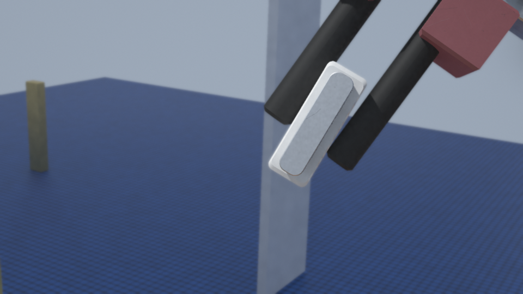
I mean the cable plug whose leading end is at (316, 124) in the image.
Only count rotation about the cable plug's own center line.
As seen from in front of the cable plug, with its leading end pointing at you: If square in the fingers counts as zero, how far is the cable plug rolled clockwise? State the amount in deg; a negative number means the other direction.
-5

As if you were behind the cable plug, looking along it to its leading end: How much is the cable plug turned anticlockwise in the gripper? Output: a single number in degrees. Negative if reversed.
-5

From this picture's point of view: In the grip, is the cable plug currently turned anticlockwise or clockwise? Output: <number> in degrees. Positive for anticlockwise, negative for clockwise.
5

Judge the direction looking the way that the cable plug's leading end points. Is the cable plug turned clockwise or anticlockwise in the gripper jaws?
Clockwise
